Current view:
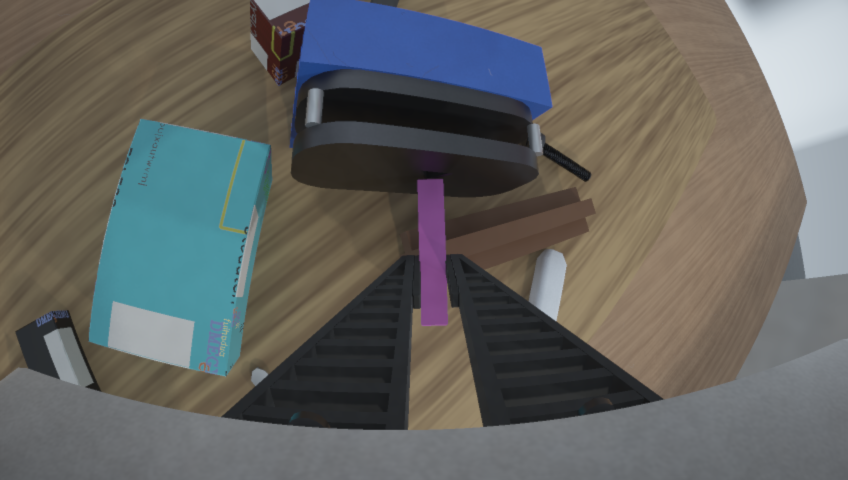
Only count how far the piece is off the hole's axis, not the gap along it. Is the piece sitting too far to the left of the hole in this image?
Yes
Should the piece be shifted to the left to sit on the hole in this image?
No
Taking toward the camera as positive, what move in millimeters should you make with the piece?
2.1 mm
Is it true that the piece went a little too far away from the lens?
Yes
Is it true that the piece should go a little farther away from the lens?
No
